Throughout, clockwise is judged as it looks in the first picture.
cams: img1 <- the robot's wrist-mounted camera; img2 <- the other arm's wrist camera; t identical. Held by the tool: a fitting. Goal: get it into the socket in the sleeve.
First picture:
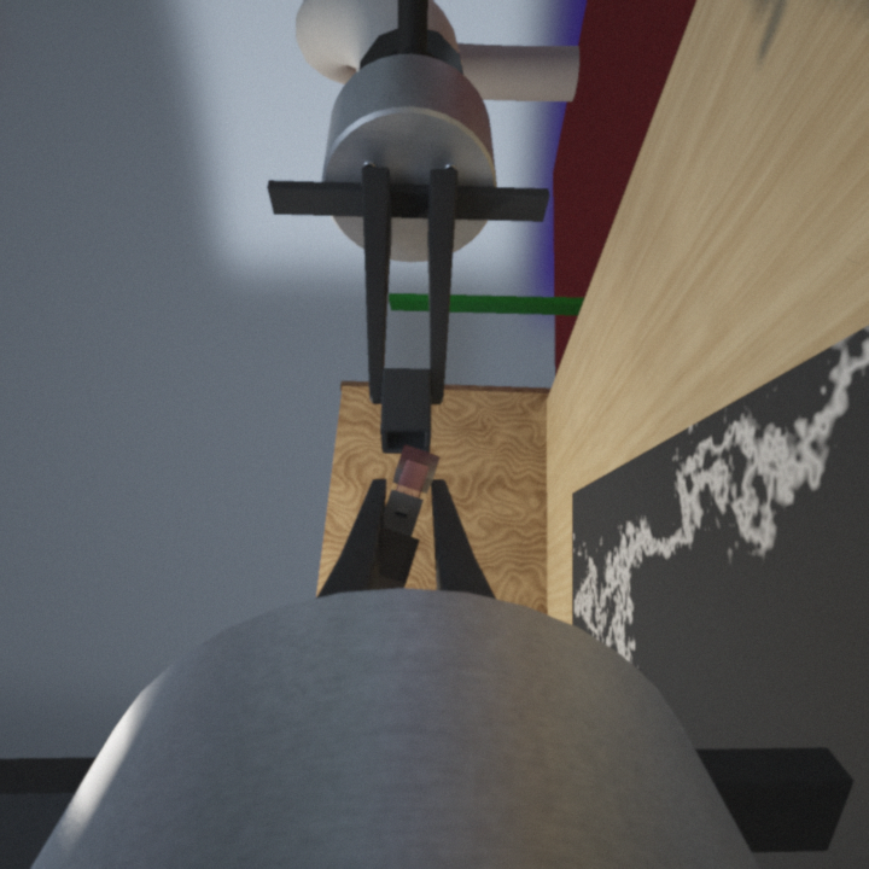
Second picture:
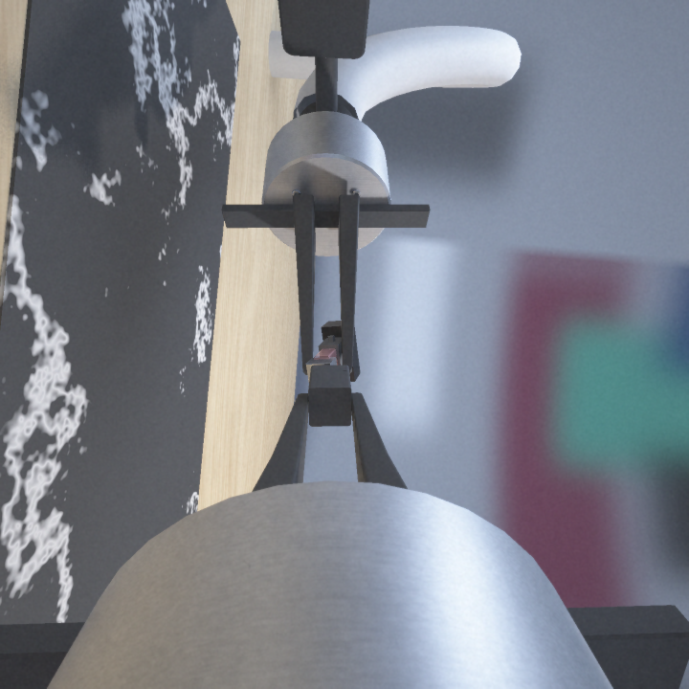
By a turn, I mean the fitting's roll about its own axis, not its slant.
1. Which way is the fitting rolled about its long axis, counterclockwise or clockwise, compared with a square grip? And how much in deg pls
Clockwise, 7°
